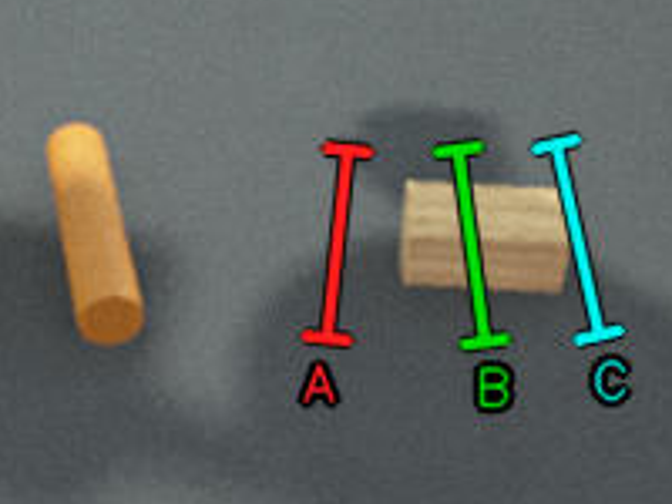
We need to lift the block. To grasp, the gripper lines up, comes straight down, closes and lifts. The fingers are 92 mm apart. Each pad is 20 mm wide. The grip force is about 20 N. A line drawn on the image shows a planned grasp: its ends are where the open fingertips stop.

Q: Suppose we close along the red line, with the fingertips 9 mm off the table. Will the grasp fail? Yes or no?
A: Yes
